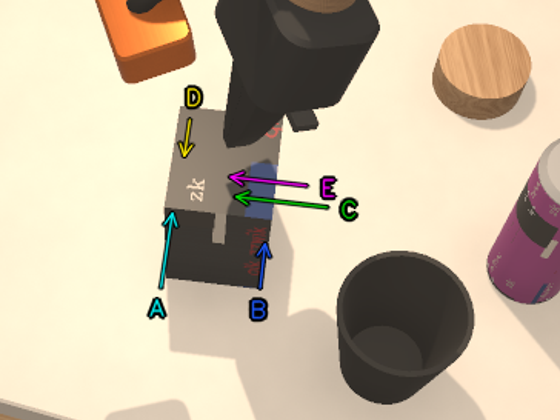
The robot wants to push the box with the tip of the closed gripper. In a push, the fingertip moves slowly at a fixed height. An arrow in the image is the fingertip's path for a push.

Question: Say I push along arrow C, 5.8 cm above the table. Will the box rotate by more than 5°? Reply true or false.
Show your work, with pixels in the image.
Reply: The push goes from (327, 207) to (236, 196).
In the image, it goes mostly left.
The center of mass is at (222, 201). Projected to the push's height, it's at (222, 194).
The push's line passes through the center of mass.
Pushing left, through the center of mass, slides it with almost no turn.
Answer: false
